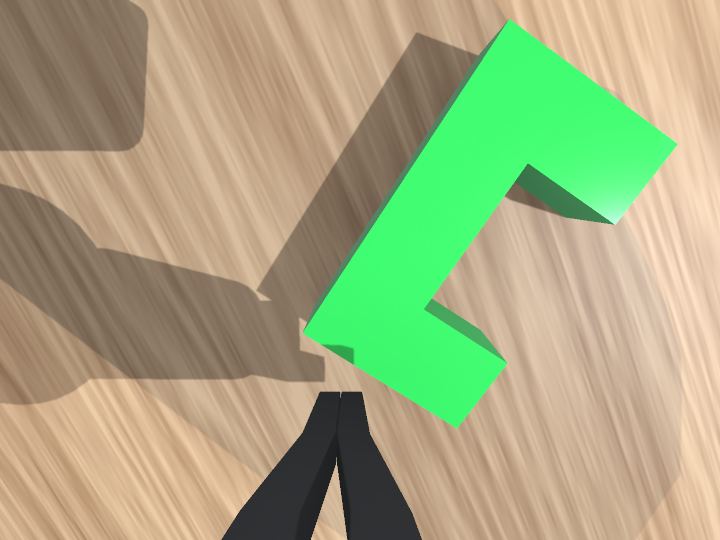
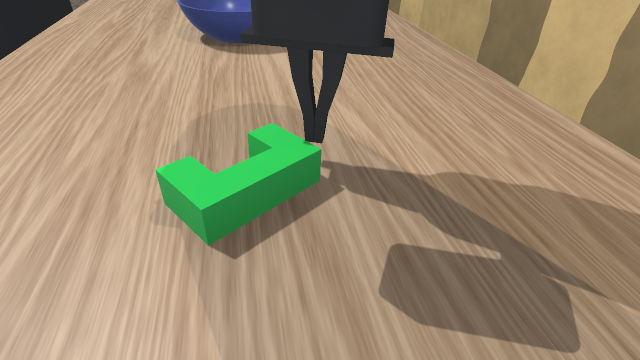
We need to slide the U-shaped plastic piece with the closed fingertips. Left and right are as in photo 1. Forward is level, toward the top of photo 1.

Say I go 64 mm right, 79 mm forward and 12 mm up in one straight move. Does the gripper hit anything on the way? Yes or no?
Yes
